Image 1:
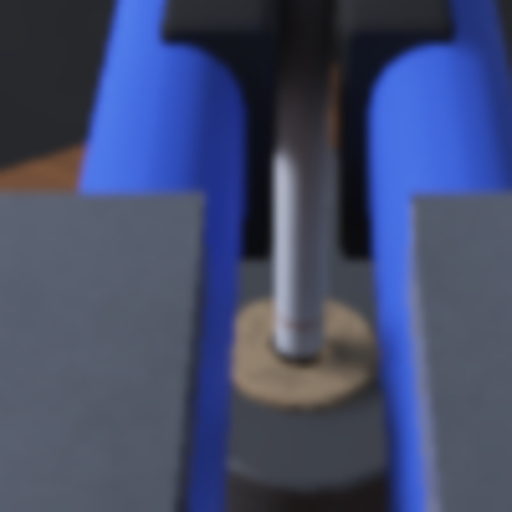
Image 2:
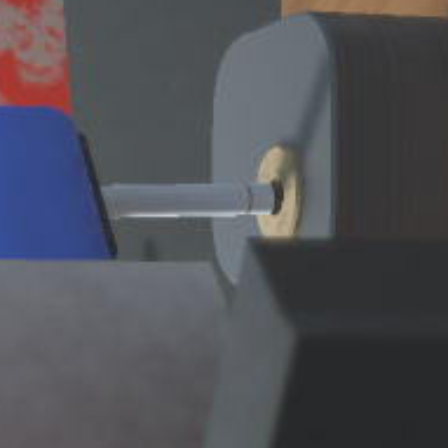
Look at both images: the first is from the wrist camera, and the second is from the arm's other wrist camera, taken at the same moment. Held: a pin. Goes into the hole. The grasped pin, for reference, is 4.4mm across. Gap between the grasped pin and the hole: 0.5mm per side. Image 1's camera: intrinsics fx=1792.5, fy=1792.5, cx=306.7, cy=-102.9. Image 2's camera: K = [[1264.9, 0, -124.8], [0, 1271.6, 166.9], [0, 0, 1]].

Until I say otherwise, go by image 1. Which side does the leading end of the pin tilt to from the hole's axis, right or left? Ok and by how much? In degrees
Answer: right, 2.9°
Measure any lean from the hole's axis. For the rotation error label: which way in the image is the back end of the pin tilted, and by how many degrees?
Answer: Left, 2.9°
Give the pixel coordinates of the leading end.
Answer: (300, 339)
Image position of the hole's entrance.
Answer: (301, 345)
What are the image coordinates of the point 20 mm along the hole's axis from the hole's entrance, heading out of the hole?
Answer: (317, 163)
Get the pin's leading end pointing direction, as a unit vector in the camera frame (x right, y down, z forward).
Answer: [-0.02, 0.88, 0.47]
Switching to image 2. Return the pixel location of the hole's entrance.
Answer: (274, 195)
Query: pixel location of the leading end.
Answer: (267, 198)
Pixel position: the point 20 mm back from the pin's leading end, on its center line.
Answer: (128, 201)
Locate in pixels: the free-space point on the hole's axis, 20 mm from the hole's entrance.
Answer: (136, 191)
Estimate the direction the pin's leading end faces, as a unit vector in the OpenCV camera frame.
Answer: [1.00, -0.02, 0.09]
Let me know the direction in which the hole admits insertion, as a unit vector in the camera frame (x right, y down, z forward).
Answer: [0.99, 0.03, 0.11]
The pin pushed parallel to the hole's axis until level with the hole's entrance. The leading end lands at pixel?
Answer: (275, 198)
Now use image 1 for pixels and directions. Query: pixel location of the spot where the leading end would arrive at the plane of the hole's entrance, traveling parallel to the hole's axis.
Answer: (299, 349)
